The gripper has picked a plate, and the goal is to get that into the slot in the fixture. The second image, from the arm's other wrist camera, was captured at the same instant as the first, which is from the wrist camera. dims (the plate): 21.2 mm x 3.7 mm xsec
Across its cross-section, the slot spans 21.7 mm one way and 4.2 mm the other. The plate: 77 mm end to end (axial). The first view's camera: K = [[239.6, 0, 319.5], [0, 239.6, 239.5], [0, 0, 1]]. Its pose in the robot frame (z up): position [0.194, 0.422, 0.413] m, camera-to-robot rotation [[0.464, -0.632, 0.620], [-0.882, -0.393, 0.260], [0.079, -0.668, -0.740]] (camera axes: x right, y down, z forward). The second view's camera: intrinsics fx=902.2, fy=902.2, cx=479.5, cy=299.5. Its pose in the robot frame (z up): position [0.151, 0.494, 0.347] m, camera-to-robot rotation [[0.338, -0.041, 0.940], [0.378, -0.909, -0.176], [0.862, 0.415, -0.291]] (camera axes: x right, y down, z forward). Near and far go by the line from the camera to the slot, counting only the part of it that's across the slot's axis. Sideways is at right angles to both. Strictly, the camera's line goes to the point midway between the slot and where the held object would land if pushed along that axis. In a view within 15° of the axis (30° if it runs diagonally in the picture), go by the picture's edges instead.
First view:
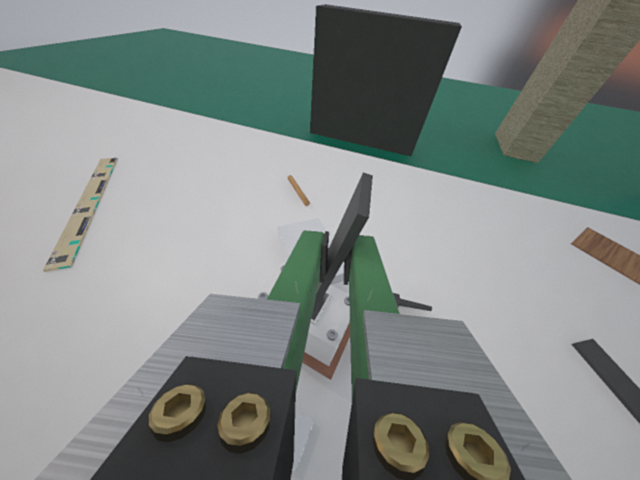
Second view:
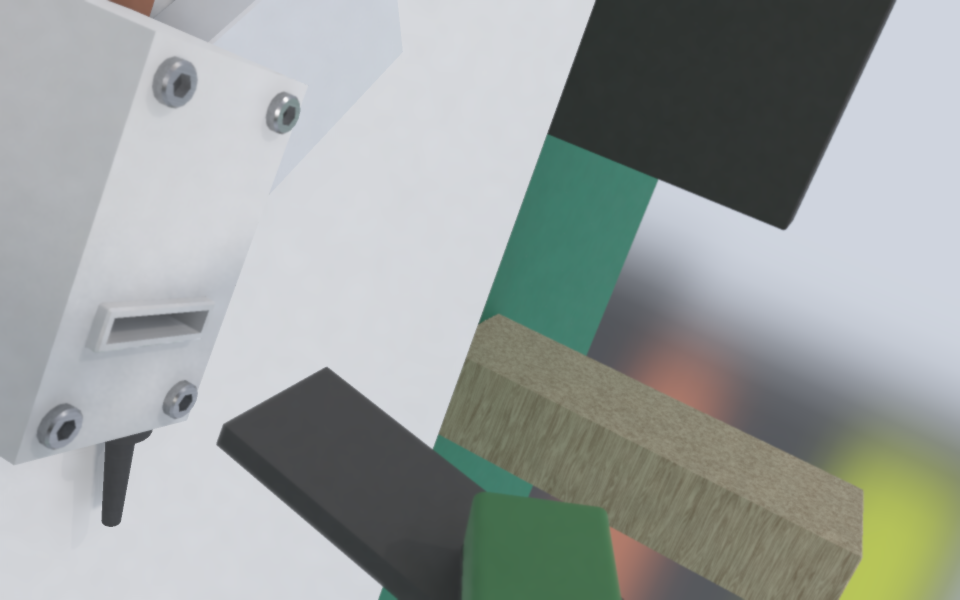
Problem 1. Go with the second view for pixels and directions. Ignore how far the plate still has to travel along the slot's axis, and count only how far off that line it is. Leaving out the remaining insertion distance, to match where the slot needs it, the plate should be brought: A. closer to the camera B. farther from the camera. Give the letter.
B
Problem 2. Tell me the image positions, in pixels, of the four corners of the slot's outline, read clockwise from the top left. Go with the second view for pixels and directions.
[114, 317], [209, 310], [201, 333], [105, 344]
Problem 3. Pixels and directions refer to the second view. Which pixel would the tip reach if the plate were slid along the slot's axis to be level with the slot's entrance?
[130, 321]
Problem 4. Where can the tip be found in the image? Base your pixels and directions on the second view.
[274, 402]
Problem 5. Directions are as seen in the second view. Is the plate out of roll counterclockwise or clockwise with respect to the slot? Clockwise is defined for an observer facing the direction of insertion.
Counterclockwise
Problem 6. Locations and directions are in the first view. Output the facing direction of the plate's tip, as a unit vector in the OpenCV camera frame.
[-0.23, 0.59, 0.77]
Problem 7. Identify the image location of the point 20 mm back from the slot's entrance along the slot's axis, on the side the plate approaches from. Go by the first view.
[322, 290]
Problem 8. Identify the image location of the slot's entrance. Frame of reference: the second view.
[161, 326]
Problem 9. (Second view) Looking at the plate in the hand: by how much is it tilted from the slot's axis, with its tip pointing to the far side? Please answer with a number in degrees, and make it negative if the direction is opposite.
-4
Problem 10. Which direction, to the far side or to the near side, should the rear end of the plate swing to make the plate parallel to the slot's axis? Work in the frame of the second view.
Near side
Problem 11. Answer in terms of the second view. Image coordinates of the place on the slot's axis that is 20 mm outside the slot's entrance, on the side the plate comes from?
[264, 383]
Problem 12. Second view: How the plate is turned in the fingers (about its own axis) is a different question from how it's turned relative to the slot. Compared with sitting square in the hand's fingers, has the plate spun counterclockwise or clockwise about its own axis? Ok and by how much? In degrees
Clockwise, 4°
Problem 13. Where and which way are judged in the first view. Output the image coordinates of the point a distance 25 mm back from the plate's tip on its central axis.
[326, 271]
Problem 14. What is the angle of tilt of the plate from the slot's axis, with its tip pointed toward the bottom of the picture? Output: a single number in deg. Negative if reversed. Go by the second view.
-9
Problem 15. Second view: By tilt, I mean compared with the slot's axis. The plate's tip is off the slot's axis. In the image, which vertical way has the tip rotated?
Up
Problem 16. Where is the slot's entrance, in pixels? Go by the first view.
[319, 305]
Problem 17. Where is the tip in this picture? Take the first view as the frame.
[315, 293]
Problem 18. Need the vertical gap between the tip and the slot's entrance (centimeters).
2.64 cm
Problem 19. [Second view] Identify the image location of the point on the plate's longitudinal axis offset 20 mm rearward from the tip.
[384, 492]
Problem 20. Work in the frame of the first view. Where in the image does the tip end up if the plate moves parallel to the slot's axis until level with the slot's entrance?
[312, 313]
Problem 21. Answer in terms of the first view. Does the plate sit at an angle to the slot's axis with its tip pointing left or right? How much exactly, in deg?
Left, 9°
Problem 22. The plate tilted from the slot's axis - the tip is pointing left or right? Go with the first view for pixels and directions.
Left
